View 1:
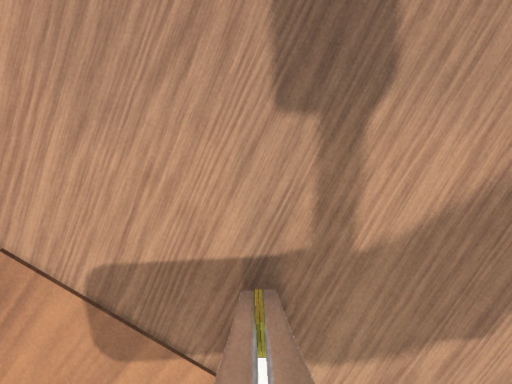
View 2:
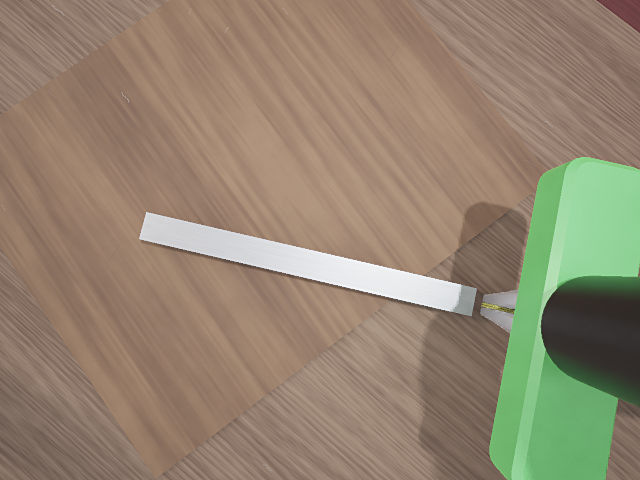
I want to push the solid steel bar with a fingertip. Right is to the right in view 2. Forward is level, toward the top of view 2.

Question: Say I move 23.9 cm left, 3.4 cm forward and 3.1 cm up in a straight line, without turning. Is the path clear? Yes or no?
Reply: No
